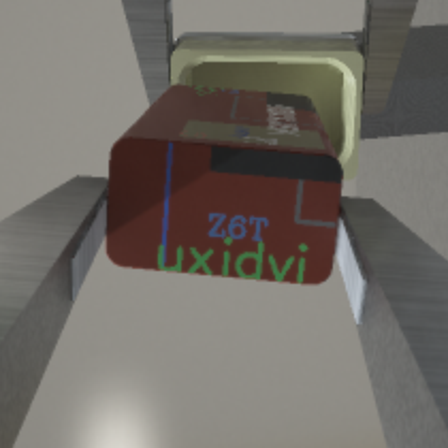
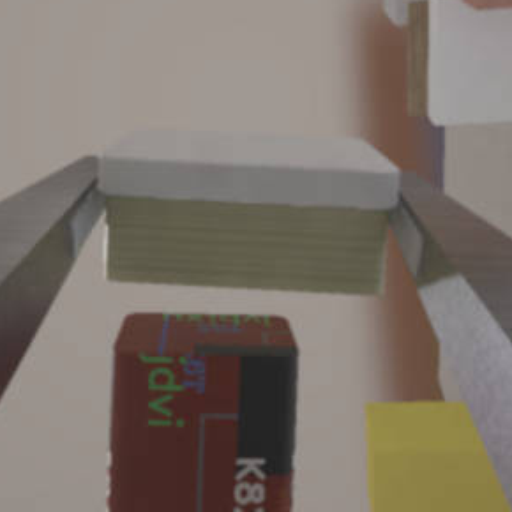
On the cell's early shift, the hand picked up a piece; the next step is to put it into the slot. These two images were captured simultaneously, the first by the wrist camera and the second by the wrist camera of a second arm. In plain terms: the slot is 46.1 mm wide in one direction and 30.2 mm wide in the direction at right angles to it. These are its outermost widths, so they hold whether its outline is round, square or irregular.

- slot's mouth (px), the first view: (265, 116)
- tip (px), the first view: (236, 132)
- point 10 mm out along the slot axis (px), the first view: (265, 125)
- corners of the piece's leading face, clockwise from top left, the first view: (165, 83), (315, 95), (306, 181), (160, 168)
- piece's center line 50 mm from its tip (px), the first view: (227, 184)
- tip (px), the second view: (206, 331)
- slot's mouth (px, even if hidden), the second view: (244, 254)
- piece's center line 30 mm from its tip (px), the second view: (201, 467)
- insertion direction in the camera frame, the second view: [0.05, -0.99, -0.09]
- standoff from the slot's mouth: 18.0 mm
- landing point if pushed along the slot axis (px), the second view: (210, 252)
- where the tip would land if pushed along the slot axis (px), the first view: (239, 114)
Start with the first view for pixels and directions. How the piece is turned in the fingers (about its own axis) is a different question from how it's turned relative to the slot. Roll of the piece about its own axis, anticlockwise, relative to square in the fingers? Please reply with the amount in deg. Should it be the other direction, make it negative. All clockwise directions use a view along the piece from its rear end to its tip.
0
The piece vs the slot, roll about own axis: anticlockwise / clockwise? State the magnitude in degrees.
clockwise, 4°
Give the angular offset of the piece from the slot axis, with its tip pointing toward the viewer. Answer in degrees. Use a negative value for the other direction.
-5
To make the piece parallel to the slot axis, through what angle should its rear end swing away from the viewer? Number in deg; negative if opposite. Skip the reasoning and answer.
5
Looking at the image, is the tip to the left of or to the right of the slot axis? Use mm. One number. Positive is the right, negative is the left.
-7.4
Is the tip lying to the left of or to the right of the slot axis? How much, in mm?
left, 7.4 mm
